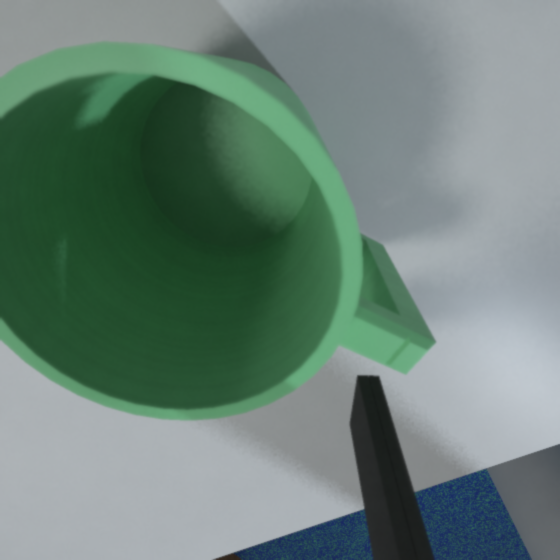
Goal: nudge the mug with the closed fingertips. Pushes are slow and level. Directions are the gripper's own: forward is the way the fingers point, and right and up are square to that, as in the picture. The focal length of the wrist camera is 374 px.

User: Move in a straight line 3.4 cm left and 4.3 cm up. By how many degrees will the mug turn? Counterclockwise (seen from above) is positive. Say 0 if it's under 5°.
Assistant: 0

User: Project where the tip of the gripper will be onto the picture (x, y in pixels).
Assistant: (262, 286)

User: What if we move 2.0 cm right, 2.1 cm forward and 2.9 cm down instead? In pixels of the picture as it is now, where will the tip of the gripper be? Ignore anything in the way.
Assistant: (392, 409)

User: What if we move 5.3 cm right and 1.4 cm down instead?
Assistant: (507, 430)

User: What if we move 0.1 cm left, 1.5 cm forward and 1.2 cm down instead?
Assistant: (349, 391)

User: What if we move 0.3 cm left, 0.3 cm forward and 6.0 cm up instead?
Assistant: (379, 232)

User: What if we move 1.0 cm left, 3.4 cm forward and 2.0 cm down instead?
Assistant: (321, 371)

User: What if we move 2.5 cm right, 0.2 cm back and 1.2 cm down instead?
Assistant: (430, 429)
